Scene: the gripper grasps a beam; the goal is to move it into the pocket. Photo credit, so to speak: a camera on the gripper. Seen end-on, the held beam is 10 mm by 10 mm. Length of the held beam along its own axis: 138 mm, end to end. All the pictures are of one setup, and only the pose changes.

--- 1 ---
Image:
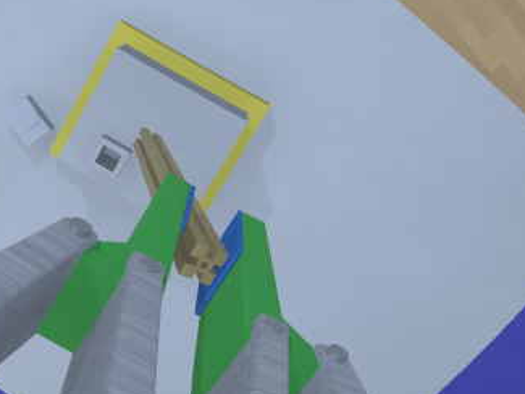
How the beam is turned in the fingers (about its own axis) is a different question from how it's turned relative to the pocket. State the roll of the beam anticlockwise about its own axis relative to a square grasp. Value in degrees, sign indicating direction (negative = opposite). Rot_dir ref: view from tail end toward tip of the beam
0.9
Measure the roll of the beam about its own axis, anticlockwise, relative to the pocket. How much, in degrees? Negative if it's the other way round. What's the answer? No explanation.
0.0
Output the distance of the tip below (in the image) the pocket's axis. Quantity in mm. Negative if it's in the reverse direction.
-14.1
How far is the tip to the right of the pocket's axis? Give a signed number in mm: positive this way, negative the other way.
22.0

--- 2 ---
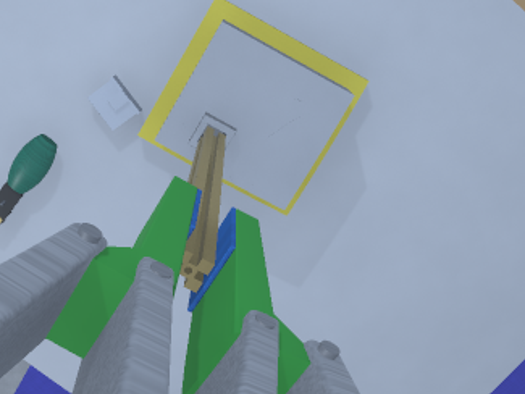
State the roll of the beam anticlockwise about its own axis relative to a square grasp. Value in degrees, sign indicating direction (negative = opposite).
0.0
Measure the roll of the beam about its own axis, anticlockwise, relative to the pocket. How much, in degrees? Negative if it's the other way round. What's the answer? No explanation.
0.0
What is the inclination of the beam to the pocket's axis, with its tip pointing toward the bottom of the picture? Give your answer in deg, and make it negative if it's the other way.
0.0
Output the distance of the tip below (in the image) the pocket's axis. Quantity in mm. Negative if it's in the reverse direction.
0.0
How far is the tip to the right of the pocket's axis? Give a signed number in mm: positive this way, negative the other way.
0.0
